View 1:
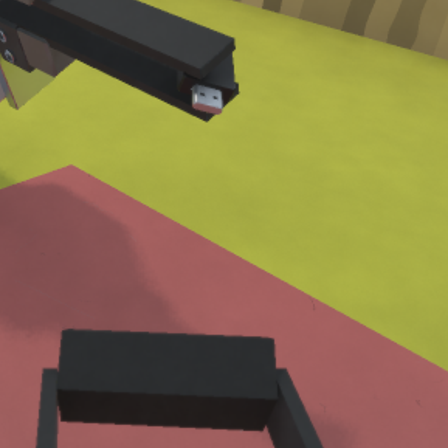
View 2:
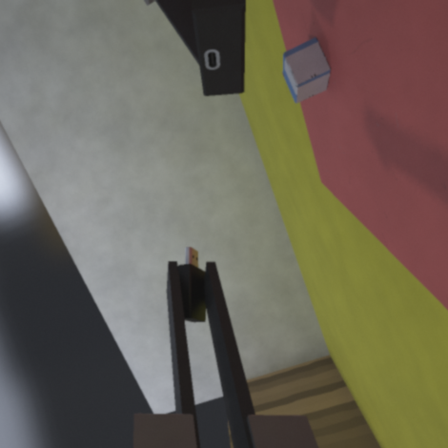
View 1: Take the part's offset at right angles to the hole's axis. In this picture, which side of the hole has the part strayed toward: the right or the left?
It has strayed toward the right.
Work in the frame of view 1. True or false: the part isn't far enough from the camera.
True
